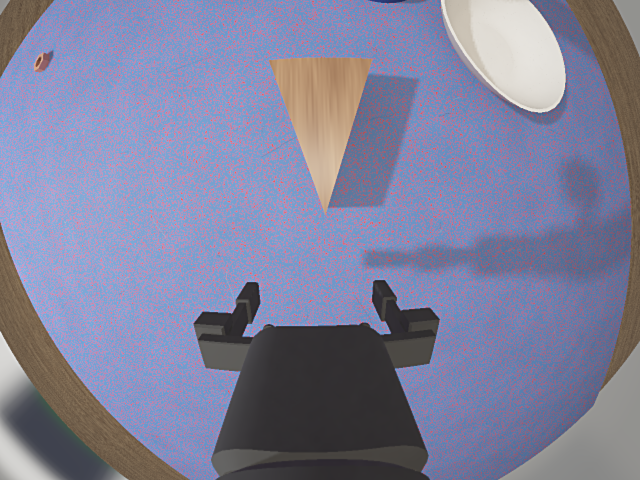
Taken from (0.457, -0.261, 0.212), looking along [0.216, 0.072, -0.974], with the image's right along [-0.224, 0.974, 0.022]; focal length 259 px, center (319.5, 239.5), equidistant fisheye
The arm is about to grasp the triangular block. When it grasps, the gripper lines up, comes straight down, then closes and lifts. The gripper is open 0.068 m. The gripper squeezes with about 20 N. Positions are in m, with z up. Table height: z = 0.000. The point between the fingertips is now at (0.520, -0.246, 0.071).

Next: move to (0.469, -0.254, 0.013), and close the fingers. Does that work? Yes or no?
Yes
